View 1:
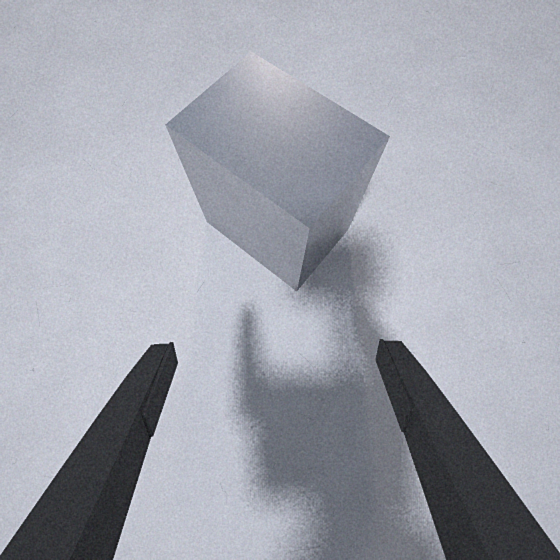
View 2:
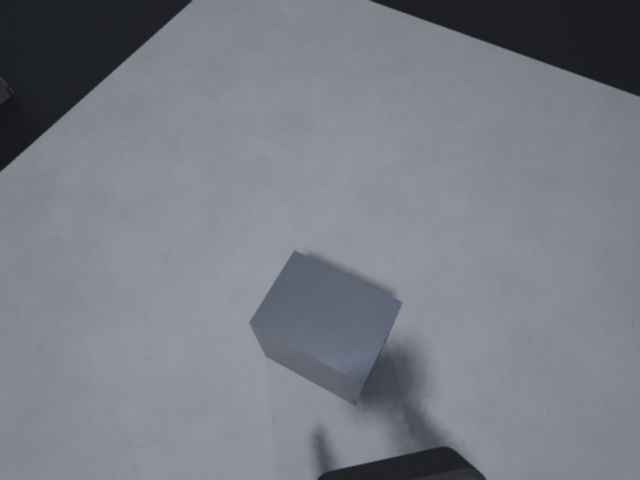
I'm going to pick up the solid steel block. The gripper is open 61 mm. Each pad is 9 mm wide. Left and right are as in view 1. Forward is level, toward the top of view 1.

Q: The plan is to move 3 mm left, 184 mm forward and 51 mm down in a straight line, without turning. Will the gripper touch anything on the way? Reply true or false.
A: true
